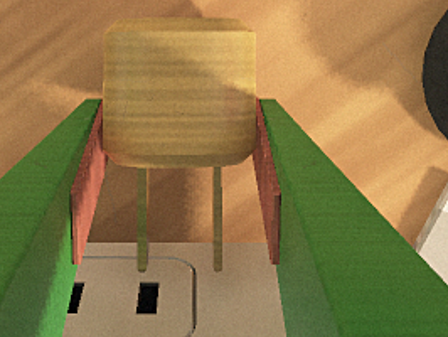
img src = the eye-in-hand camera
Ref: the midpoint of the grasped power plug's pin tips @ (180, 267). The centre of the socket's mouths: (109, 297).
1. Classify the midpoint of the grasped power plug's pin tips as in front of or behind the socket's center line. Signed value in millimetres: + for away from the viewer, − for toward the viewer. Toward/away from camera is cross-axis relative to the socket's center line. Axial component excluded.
3.1
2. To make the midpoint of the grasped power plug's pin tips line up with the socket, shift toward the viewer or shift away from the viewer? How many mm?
3.1 mm toward
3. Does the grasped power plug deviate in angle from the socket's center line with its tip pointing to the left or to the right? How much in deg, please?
1° left
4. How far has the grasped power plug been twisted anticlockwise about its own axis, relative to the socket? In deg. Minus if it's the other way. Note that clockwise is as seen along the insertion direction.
0
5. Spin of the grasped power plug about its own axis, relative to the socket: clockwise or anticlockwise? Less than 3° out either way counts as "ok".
ok
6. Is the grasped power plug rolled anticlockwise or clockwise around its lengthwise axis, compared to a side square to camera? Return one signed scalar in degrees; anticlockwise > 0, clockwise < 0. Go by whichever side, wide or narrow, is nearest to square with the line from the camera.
-1
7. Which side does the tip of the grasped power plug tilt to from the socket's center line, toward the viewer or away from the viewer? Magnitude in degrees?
18° toward
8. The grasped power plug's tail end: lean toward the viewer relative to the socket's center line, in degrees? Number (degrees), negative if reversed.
-18
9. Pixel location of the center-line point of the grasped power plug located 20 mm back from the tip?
(180, 146)
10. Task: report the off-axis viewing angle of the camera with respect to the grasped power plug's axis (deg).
75
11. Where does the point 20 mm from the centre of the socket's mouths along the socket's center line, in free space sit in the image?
(106, 185)
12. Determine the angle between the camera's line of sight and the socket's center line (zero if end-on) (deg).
55
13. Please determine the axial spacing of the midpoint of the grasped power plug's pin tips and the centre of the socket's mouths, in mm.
2.9
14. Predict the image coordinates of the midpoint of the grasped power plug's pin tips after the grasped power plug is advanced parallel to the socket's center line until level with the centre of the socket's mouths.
(180, 282)
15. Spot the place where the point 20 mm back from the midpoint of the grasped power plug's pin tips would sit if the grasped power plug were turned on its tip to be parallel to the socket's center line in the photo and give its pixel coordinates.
(179, 157)
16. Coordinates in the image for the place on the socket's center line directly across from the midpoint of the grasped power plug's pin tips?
(109, 281)
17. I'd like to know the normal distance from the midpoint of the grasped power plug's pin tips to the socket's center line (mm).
12.3
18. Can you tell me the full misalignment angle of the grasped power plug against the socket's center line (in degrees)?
18
